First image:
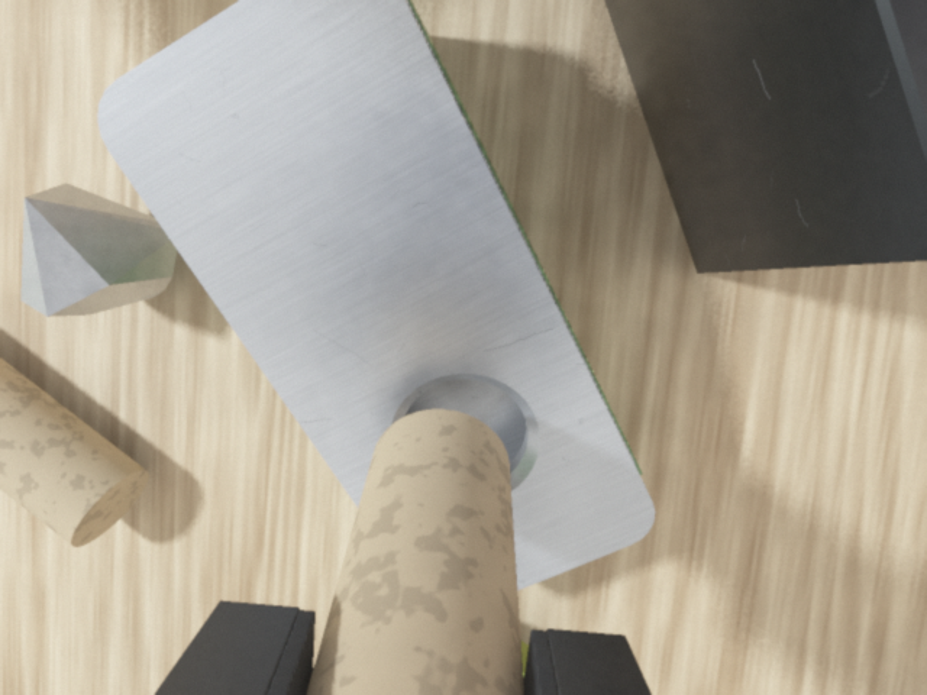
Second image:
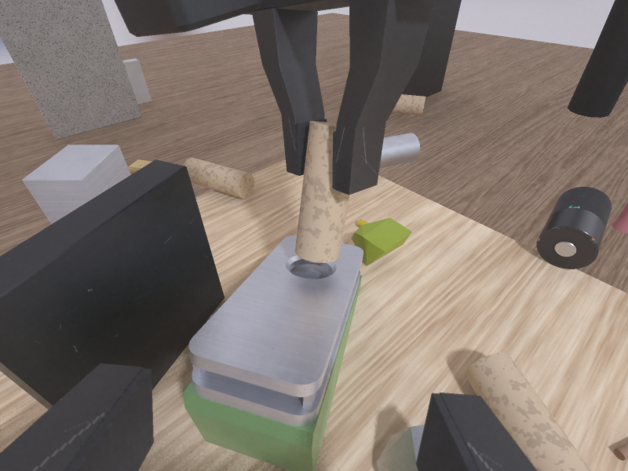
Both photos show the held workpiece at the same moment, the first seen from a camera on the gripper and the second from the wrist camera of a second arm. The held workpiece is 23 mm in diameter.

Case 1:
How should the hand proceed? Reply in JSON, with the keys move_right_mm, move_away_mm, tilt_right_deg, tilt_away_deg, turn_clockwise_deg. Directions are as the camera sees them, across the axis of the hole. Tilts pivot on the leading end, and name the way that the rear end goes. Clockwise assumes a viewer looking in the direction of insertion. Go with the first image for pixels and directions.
{"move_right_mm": 3.9, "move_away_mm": 0.4, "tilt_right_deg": 1, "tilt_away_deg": -3, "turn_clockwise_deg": 0}
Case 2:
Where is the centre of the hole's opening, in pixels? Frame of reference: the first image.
(464, 442)
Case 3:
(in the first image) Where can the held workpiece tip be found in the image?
(440, 468)
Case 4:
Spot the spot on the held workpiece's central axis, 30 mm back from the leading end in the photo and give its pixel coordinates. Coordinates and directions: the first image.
(425, 613)
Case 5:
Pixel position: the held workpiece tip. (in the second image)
(317, 252)
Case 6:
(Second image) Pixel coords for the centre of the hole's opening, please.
(311, 265)
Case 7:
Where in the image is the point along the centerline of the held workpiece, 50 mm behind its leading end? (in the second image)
(331, 155)
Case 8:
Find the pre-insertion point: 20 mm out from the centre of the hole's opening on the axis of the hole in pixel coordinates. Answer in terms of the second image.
(313, 231)
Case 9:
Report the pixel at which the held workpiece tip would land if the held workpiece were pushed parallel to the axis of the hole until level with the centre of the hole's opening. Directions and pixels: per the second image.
(315, 268)
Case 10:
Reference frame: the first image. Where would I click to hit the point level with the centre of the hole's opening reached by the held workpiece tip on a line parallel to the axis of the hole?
(442, 439)
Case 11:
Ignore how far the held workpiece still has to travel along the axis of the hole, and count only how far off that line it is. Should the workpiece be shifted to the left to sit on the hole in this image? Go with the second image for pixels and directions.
Yes
